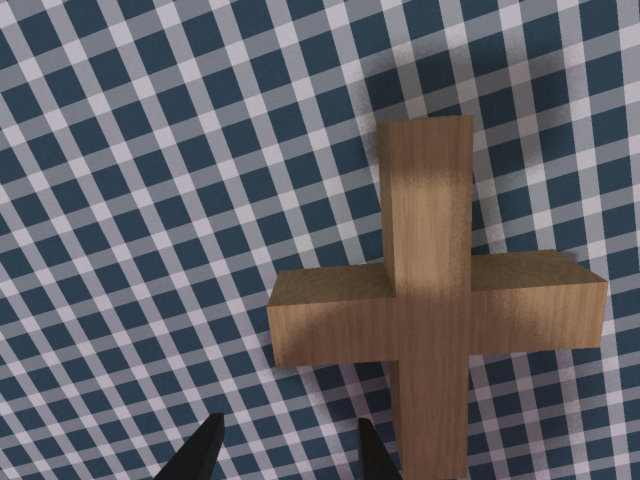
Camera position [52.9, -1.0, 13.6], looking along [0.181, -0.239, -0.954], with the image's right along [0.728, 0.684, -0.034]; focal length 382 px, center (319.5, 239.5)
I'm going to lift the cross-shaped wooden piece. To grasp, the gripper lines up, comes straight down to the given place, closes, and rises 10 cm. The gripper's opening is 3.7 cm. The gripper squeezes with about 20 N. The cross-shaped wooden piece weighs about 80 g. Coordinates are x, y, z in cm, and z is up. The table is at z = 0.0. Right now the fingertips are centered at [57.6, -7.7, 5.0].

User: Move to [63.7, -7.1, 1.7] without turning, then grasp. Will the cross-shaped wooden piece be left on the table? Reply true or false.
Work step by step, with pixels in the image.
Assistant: Open fingertips: [378, 440] and [475, 444]
Their height above the table: 1.7 cm
Way in: clear.
The fingers overlap it by 1.2 cm from their tips.
Width at the pads: 2.2 cm
Once gripped, the pads press on it head-on.
Weight: about 80 g
Center of mass: [422, 304], 5.9 cm horizontally from the middle of where it's gripped
The pads can hold that.
Answer: false
